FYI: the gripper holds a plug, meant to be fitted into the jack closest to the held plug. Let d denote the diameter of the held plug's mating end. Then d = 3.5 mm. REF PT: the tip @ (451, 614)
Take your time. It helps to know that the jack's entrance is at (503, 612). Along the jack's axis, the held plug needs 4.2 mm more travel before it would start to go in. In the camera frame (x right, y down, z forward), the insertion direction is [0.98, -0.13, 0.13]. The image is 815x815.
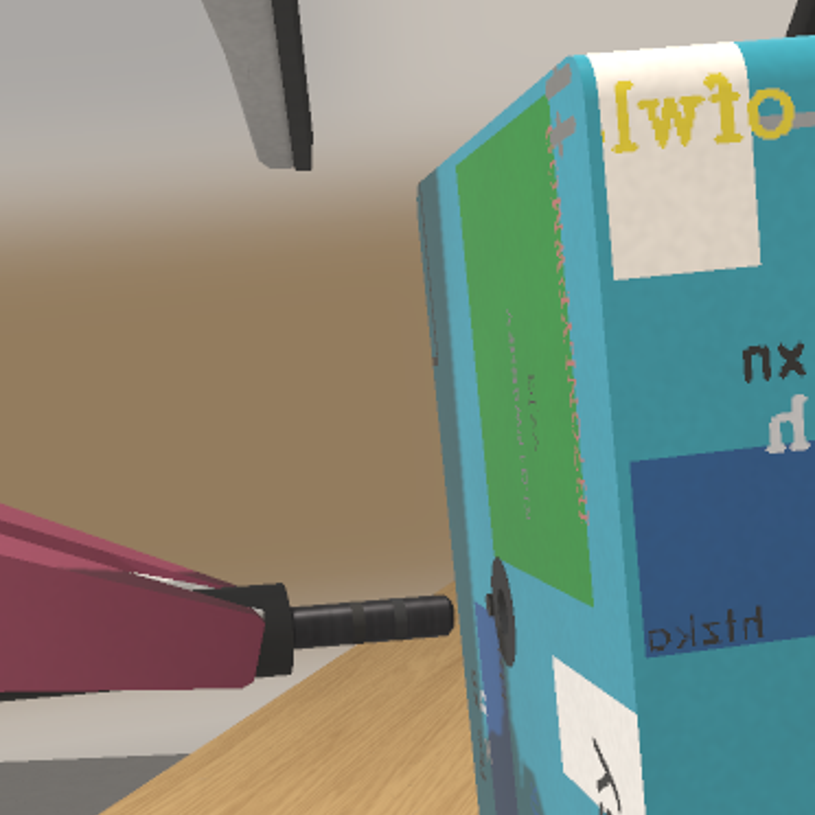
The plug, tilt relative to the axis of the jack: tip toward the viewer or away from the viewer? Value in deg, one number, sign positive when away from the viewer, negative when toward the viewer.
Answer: +6
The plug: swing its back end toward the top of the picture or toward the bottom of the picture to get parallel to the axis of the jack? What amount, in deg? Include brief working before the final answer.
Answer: Tip at (451, 614)
10 mm back along its center line: (333, 624)
If it were straight, that would be at (332, 629)
The difference has a component of 4.8 px toward the top of the picture
At about 12.14 px/mm, that's 4.8 / 12.14 = 0.4 mm
Its back end leans asin(0.4 / 10) = 2° that way, so its tip points toward the bottom of the picture
Answer: Down, 2°
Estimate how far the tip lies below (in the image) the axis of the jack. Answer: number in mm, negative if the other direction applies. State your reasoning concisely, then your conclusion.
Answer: Tip at (451, 614), jack at (503, 612)
Gap along the axis ≈ 4.2 mm
Pushed straight in, it lands at (499, 608)
Its miss has a component of 4.0 px toward the top of the picture
Scale that way ≈ 12.0 px/mm
Offset = 4.0 / 12.0 = 0.3 mm
Answer: -0.3
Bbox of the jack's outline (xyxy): [498, 588, 508, 636]
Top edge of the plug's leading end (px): (449, 600)
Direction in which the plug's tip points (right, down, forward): [0.97, -0.09, 0.23]
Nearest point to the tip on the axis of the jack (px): (454, 618)
